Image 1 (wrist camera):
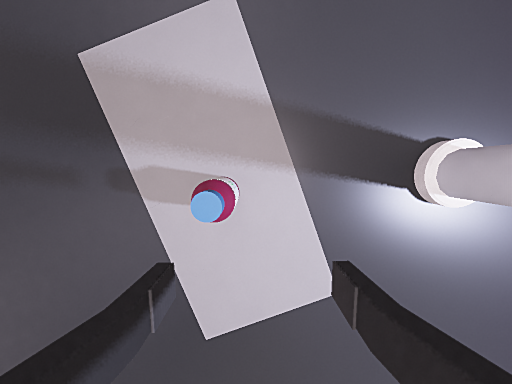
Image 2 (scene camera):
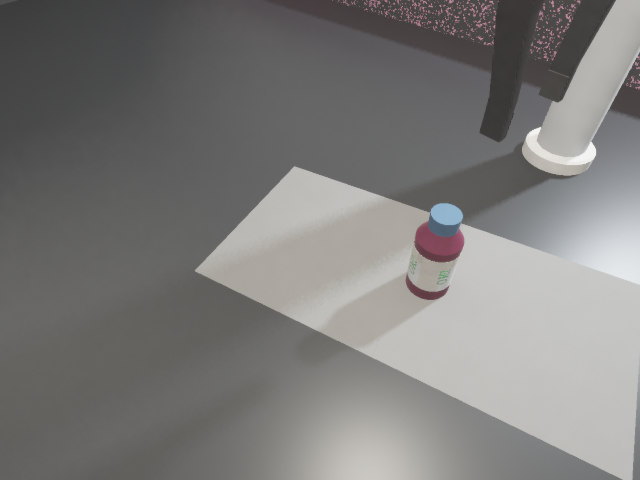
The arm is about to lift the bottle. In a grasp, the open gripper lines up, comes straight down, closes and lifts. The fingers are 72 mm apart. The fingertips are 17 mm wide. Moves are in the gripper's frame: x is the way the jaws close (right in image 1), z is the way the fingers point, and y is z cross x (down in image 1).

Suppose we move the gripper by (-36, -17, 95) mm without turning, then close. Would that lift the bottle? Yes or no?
Yes
